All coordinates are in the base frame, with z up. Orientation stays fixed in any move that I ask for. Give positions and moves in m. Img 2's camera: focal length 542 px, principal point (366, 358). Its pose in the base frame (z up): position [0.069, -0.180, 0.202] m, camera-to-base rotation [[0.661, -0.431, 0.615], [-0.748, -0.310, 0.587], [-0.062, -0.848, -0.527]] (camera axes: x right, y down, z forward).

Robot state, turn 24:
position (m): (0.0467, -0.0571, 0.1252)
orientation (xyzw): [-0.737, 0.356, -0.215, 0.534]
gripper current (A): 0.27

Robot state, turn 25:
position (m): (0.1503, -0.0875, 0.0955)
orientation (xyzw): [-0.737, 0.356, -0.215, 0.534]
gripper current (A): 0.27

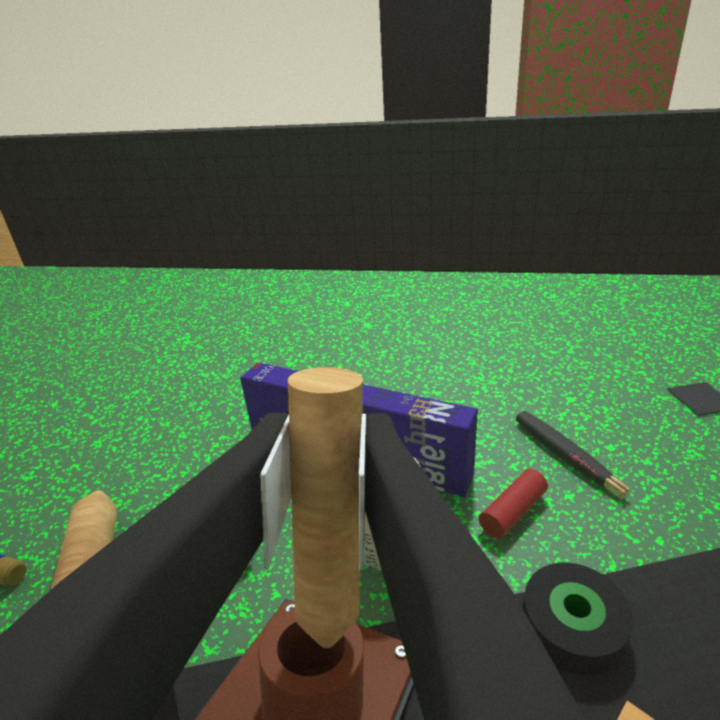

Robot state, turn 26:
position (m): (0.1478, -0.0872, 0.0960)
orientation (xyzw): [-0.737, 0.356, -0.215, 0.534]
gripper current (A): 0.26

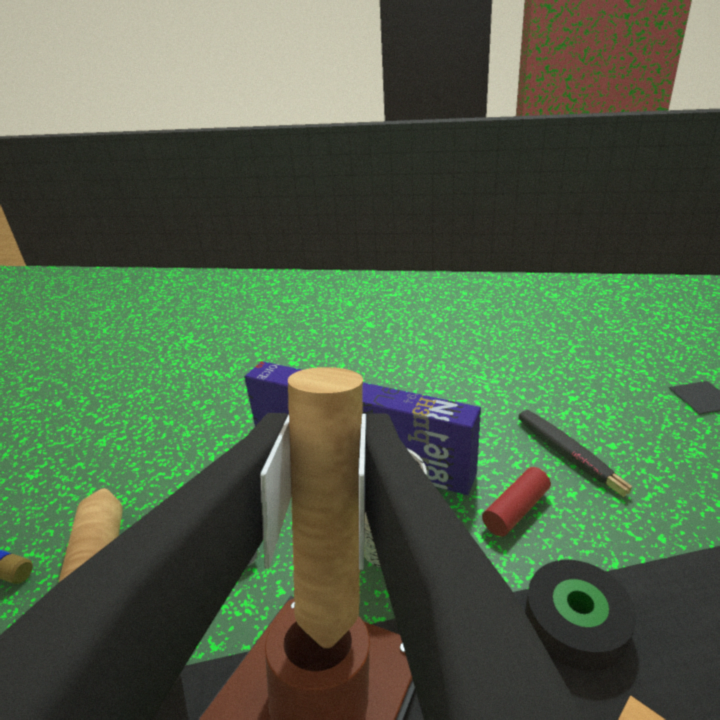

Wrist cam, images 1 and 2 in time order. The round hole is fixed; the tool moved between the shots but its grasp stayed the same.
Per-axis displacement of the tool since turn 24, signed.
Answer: (0.1011, -0.0301, -0.0292)

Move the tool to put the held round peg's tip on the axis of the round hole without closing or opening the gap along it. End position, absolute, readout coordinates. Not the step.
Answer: (0.1461, -0.0847, 0.0962)

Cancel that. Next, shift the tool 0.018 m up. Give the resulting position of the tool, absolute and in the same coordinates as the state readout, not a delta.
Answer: (0.1478, -0.0872, 0.1140)
